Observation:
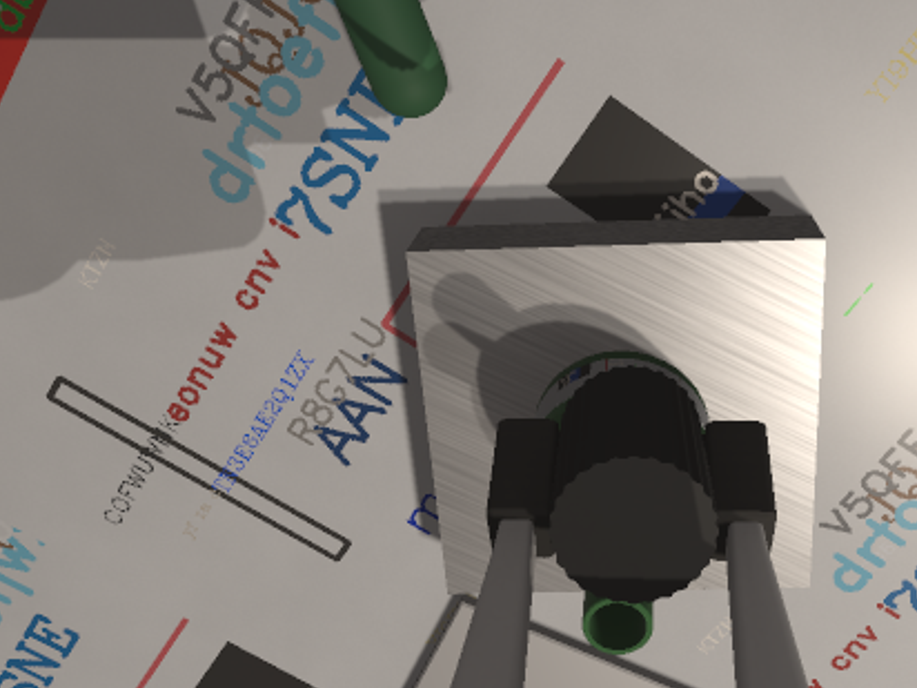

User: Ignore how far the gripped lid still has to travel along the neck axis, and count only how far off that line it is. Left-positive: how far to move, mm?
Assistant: 1.5 mm

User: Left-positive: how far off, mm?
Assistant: -1.5 mm

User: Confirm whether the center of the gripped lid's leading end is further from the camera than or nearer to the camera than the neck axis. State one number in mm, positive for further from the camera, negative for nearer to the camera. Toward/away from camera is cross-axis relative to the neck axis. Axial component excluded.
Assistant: -41.9

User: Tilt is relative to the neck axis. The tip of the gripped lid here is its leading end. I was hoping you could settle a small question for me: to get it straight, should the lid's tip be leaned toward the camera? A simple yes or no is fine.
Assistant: Yes

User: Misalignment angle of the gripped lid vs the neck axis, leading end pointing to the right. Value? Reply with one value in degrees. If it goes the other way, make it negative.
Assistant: -1

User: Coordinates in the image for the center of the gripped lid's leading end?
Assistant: (630, 430)

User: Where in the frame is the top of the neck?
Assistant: (617, 627)

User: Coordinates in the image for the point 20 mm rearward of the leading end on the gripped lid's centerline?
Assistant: (632, 511)

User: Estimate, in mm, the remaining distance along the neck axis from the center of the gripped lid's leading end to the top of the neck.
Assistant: 12.5 mm

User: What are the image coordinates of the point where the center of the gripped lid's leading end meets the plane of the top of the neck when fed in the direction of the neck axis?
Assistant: (630, 386)
